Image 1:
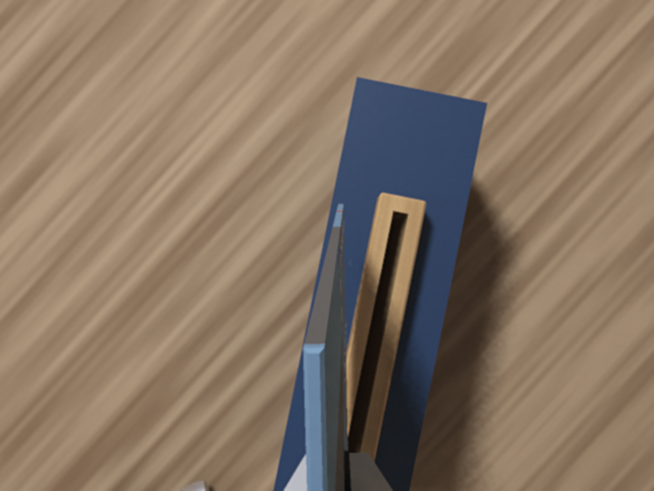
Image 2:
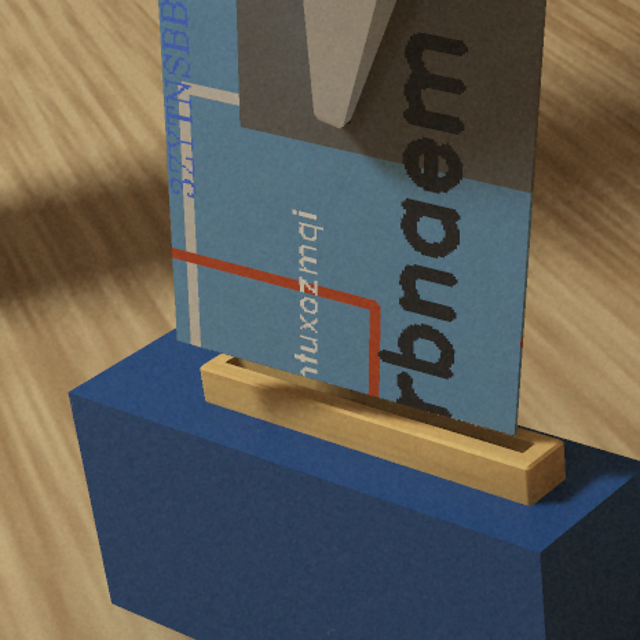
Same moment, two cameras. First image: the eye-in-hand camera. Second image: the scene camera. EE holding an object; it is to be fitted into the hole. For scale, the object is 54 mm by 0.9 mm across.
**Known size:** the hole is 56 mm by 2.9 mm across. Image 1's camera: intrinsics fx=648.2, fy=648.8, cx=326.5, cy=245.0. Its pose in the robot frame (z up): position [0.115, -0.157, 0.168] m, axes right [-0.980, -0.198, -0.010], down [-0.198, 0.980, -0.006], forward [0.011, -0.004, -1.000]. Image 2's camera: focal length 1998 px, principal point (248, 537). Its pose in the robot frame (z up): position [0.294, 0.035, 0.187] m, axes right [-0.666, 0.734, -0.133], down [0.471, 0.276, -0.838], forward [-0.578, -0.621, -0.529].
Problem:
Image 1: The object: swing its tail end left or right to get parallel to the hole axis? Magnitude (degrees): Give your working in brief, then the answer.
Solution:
Tip at (343, 354)
30 mm back along its center line: (341, 422)
If it were straight, that would be at (347, 391)
The difference has a component of 5.7 px left
At about 7.52 px/mm, that's 5.7 / 7.52 = 0.8 mm
Its tail end leans asin(0.8 / 30) = 2° that way, so its tip points right
Answer: 2 degrees right
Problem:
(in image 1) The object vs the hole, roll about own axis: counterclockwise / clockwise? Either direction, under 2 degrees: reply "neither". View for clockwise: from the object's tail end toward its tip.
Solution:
counterclockwise
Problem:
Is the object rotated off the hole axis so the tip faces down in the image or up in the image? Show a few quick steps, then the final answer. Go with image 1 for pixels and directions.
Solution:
Tip at (343, 354)
30 mm back along its center line: (341, 422)
If it were straight, that would be at (347, 391)
The difference has a component of 31.6 px down in the image
At about 7.54 px/mm, that's 31.6 / 7.54 = 4.2 mm
Its tail end leans asin(4.2 / 30) = 8° that way, so its tip points up in the image
Answer: up
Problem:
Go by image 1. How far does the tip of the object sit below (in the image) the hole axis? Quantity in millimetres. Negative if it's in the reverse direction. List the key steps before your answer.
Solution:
Tip at (343, 354), hole at (371, 359)
Gap along the axis ≈ 5.0 mm
Pushed straight in, it lands at (343, 350)
Its miss has a component of 8.8 px up in the image
Scale that way ≈ 5.37 px/mm
Offset = 8.8 / 5.37 = 1.6 mm
Answer: -1.6
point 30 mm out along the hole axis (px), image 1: (383, 395)
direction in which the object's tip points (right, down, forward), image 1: [0.03, -0.13, 0.99]
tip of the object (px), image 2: (340, 385)
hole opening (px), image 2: (371, 400)
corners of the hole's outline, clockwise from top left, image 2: (224, 362), (237, 354), (535, 443), (522, 453)
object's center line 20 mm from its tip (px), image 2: (341, 263)
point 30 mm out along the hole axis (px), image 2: (349, 210)
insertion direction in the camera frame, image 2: [0.13, 0.84, 0.53]
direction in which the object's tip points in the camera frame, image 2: [0.03, 0.79, 0.61]
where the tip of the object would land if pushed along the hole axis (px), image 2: (344, 416)
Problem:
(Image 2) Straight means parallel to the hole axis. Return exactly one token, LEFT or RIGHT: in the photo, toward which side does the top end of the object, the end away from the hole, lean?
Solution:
RIGHT
